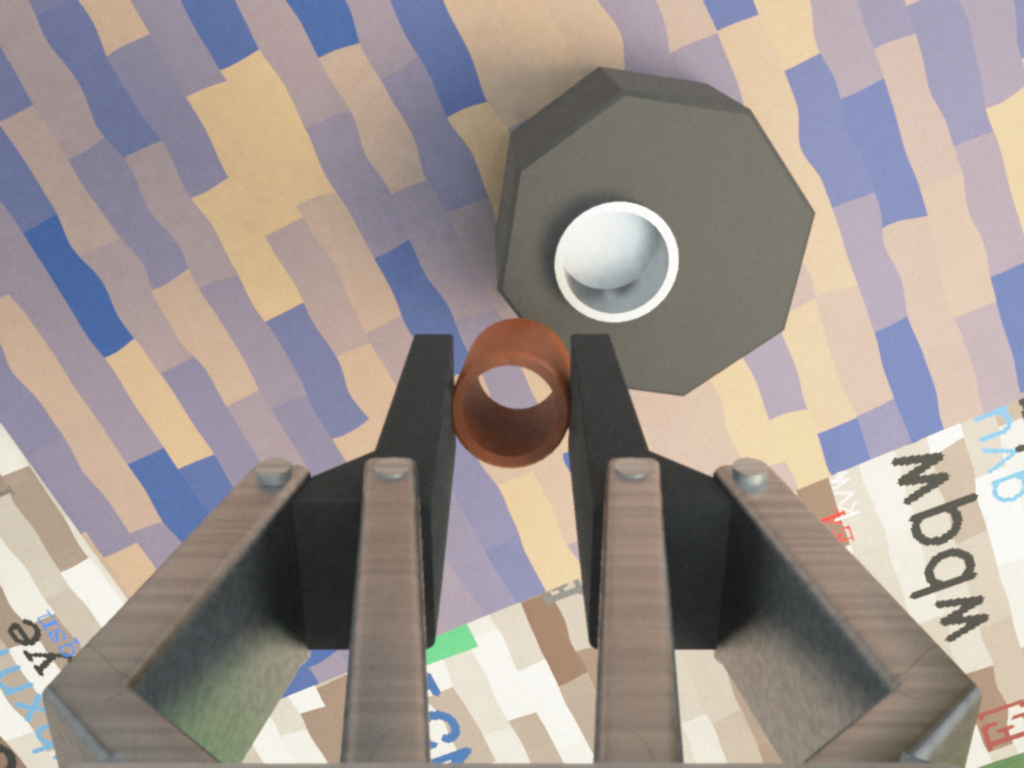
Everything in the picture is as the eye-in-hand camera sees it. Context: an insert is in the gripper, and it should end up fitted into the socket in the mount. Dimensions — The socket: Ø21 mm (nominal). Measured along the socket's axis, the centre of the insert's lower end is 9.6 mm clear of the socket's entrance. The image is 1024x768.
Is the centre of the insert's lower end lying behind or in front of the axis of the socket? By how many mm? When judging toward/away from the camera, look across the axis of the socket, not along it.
Behind, 13 mm
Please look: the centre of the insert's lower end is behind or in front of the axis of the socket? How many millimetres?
Behind, 13 mm
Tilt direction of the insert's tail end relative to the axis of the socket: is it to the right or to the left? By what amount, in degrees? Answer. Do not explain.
Left, 2°
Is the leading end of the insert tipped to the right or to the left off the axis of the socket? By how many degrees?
Right, 2°
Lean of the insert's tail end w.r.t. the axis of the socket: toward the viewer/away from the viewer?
Toward
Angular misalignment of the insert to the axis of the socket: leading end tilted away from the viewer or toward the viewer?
Away
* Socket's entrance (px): [616, 263]
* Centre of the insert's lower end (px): [517, 369]
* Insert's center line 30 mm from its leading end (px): [509, 411]
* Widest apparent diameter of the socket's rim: 107 px
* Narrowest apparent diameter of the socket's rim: 101 px
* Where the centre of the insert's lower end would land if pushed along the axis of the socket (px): [516, 352]
